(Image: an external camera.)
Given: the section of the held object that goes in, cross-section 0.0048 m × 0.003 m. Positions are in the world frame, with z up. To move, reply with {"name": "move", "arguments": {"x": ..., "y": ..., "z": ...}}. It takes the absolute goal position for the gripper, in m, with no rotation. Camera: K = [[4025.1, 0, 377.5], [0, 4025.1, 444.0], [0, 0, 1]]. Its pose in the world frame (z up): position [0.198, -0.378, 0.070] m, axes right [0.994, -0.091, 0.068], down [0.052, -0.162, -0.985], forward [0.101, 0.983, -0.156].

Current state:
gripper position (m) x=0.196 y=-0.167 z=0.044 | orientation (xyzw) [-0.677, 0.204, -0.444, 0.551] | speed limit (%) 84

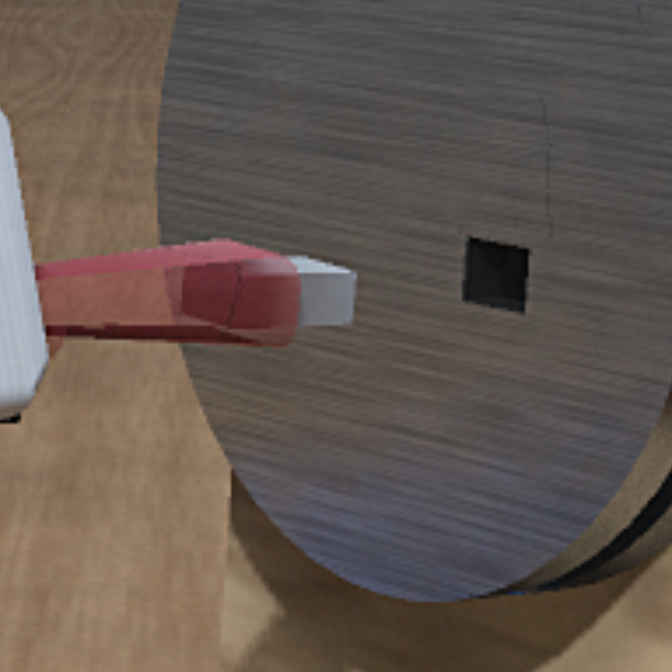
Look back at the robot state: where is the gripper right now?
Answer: x=0.196 y=-0.167 z=0.044
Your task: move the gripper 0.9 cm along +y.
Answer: {"name": "move", "arguments": {"x": 0.196, "y": -0.158, "z": 0.044}}
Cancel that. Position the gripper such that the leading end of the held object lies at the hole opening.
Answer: {"name": "move", "arguments": {"x": 0.207, "y": -0.154, "z": 0.044}}
